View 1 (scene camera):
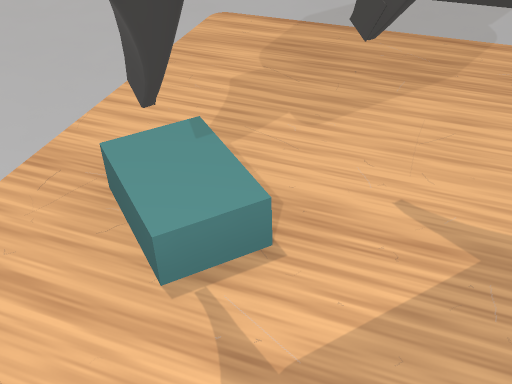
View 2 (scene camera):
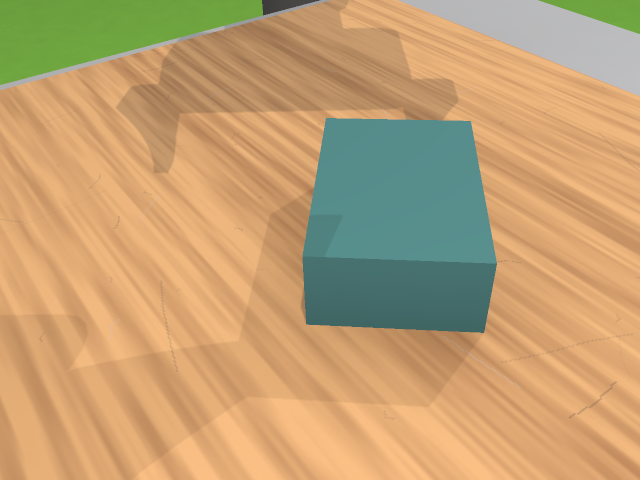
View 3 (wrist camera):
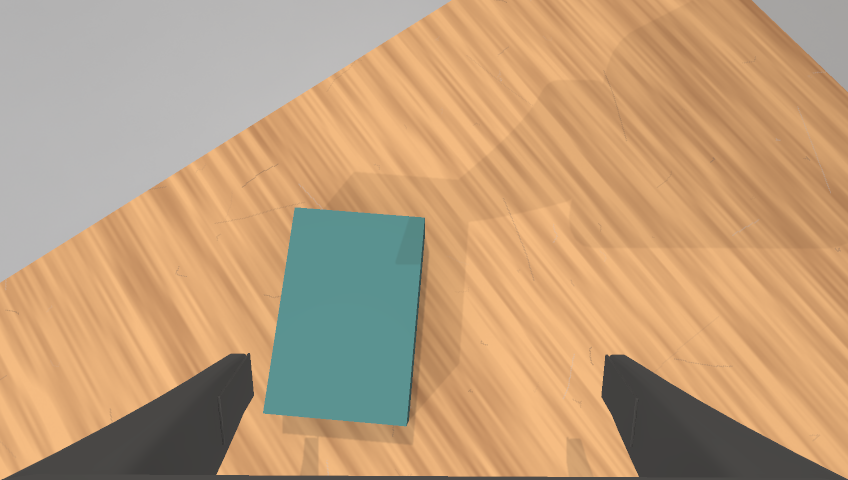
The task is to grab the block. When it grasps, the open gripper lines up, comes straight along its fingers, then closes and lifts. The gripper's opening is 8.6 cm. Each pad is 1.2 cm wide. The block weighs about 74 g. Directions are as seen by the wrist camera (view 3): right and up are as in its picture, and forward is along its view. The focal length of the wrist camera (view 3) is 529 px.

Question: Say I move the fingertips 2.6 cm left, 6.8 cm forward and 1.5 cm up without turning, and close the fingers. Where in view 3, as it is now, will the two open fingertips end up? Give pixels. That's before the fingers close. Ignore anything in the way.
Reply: [240, 289] and [470, 290]

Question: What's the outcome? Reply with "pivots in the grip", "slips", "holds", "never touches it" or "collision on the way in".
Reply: holds
